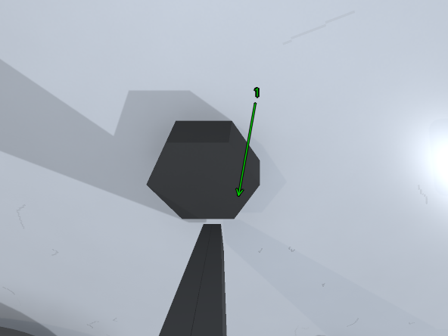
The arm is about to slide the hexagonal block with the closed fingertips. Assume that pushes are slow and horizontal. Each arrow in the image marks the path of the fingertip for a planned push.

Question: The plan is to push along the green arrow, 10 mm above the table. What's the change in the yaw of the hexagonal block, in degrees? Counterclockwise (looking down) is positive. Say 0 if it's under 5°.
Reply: -31
